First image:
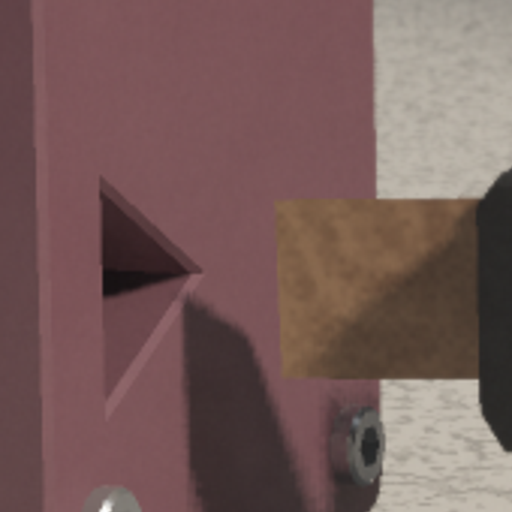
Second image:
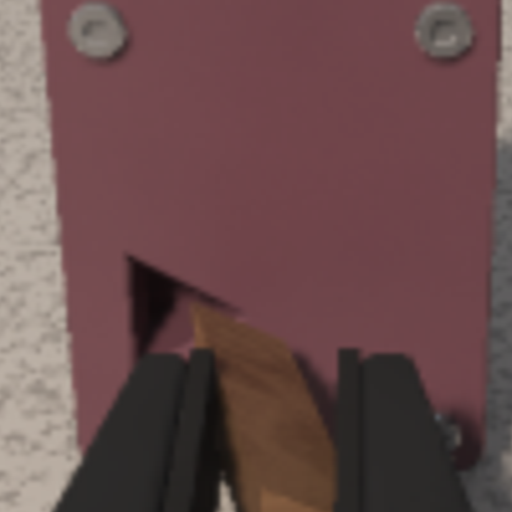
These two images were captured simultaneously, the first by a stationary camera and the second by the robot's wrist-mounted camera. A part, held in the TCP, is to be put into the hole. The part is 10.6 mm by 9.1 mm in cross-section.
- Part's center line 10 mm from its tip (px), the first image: [458, 282]

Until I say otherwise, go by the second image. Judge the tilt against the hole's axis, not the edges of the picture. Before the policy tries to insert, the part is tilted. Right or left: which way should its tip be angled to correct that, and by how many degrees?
Right, 12.7 degrees
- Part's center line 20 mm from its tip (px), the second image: [262, 443]
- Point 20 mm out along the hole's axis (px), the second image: [149, 413]
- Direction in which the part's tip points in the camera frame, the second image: [-0.23, -0.46, 0.86]
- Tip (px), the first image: [290, 282]
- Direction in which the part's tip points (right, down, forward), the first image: [-0.93, 0.03, 0.38]

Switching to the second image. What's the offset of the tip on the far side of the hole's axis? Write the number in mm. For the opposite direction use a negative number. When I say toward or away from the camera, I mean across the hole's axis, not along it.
-1.2
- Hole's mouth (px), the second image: [169, 316]
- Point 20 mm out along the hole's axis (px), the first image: [450, 308]

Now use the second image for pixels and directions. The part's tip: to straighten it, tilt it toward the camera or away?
Toward, by 3.8°.

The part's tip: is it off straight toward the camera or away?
Away, by 3.8°.
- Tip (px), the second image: [225, 347]
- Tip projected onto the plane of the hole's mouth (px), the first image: [187, 276]
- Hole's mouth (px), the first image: [137, 290]
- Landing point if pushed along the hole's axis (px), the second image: [229, 315]

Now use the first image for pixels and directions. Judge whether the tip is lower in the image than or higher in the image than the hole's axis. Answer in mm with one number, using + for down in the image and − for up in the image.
-1.0

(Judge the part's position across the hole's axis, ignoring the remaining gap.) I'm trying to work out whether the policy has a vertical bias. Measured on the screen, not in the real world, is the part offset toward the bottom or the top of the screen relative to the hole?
Top
